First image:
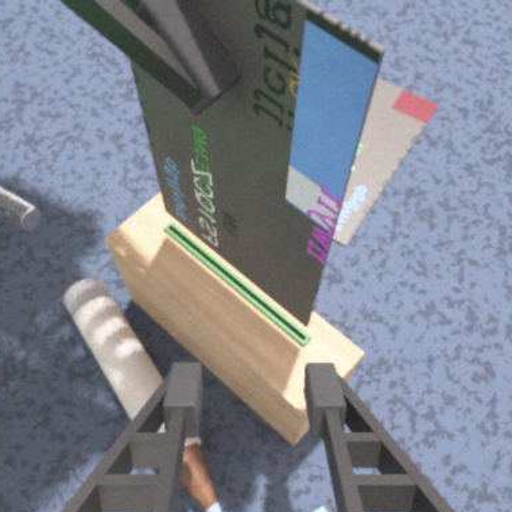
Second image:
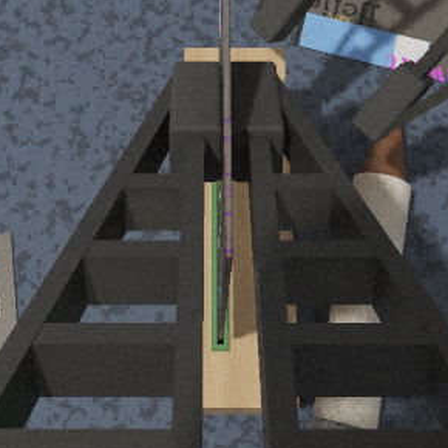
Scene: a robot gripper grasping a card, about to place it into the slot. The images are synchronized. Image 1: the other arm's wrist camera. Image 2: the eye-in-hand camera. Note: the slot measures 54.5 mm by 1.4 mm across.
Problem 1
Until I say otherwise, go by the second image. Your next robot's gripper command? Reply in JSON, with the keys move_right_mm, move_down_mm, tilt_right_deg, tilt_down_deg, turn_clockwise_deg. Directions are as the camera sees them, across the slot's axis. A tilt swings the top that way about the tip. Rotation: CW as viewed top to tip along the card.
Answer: {"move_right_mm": 0.0, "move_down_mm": 0.0, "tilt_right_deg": 0, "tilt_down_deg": 0, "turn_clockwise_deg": 0}
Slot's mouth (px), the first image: (234, 280)
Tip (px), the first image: (233, 266)
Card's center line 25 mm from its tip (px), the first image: (231, 214)
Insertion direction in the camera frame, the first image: [0.00, 0.39, 0.92]
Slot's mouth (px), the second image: (219, 215)
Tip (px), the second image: (220, 206)
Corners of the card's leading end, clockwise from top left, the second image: (217, 95), (221, 95), (223, 331), (218, 331)
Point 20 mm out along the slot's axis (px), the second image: (220, 192)
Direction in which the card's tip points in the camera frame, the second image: [0.00, 0.46, 0.89]
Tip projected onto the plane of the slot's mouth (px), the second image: (219, 215)
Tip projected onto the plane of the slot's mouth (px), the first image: (234, 280)

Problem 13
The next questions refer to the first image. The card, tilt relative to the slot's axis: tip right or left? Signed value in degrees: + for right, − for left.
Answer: 0
